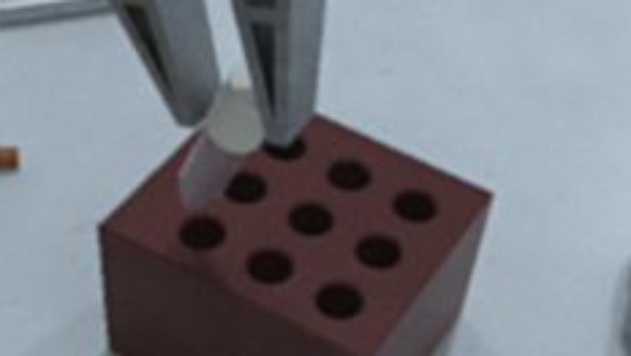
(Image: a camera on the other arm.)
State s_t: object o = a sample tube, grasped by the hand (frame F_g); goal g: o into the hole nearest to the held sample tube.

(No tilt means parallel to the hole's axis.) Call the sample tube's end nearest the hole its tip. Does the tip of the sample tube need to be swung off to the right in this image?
Yes.

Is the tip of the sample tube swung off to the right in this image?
No.

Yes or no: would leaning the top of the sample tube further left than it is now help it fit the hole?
yes

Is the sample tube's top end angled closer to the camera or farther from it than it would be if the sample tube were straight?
It's angled closer to the camera.

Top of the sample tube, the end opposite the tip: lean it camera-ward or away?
Away

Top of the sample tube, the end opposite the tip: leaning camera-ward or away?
Camera-ward

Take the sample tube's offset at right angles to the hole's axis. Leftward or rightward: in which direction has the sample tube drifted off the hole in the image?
Leftward

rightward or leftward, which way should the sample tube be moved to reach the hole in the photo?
rightward

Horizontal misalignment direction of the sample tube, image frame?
left
